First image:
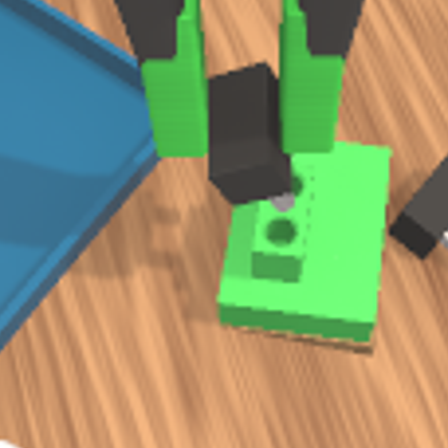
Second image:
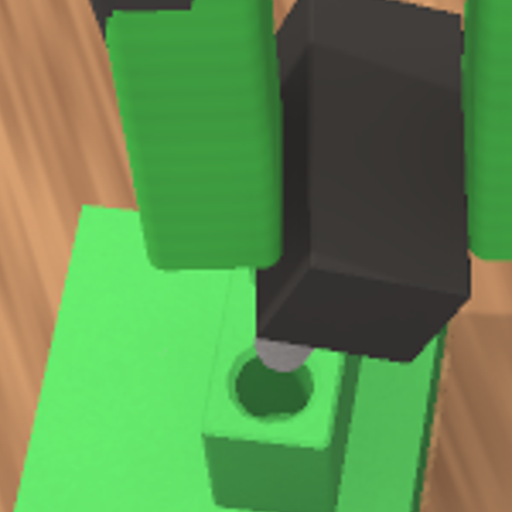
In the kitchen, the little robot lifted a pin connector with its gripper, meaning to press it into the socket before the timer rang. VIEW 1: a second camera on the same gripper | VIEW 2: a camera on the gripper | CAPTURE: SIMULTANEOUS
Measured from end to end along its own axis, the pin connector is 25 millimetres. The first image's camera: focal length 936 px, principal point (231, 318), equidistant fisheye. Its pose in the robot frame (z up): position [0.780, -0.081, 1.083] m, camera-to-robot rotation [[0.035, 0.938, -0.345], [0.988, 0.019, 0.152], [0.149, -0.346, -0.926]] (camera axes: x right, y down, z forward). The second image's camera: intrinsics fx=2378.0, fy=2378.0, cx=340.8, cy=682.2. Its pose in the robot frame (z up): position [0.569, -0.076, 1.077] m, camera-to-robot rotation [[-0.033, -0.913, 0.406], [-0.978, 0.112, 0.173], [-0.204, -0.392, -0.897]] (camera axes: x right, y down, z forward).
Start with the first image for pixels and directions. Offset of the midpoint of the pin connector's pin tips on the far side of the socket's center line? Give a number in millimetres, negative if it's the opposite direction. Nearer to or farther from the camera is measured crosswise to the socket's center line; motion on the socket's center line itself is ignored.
1.6
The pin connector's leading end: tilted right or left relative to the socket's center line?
Right
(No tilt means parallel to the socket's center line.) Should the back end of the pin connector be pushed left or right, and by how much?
Right, 23°
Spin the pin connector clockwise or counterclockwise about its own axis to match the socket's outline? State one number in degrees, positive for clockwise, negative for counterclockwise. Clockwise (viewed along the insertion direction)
10
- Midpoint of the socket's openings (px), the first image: (283, 206)
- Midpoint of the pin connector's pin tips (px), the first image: (283, 179)
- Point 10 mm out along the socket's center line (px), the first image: (284, 184)
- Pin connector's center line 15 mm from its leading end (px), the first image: (256, 142)
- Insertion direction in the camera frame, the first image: [0.03, 0.37, 0.93]
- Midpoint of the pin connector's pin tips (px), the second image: (280, 283)
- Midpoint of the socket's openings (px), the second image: (284, 323)
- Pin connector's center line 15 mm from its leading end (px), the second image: (344, 197)
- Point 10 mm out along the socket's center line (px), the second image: (279, 262)
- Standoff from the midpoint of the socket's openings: 9.3 mm
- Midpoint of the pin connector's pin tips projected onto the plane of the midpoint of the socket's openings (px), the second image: (285, 338)
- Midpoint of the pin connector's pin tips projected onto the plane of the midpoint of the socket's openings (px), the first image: (282, 200)
